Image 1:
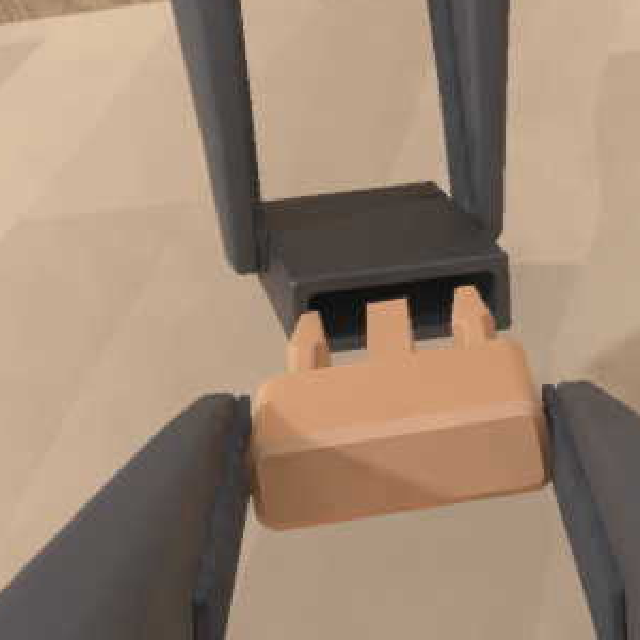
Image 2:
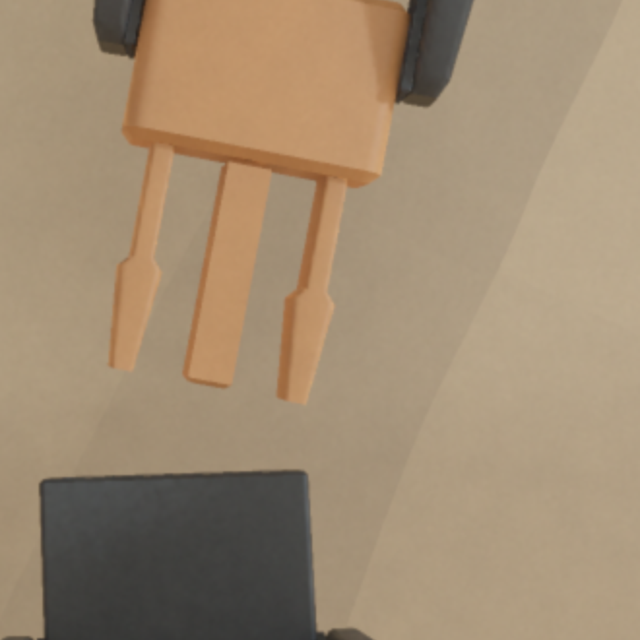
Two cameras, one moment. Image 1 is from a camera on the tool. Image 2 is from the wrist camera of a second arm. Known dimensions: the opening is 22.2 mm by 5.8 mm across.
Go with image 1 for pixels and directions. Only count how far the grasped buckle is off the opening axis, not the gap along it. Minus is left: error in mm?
-3.7 mm

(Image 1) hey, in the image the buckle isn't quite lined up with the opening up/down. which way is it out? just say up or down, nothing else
up

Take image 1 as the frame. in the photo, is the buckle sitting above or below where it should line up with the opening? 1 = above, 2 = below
1

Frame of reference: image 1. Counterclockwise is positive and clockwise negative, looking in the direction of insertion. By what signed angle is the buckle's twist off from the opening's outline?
+6.8°

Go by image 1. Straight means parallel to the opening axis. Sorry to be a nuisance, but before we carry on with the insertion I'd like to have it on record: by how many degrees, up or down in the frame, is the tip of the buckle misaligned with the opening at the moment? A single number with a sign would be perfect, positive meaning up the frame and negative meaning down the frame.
-3.6°

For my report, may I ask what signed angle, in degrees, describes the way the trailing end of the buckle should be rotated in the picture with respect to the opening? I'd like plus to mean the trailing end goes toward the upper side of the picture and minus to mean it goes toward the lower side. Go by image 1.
-3.6°

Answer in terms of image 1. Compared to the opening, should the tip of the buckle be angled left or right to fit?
Left.

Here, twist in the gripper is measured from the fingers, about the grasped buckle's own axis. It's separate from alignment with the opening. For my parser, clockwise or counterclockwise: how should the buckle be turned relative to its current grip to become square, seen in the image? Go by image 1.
clockwise

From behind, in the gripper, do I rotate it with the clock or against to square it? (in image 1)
with

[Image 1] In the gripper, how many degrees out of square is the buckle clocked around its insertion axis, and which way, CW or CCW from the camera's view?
7.5° CCW
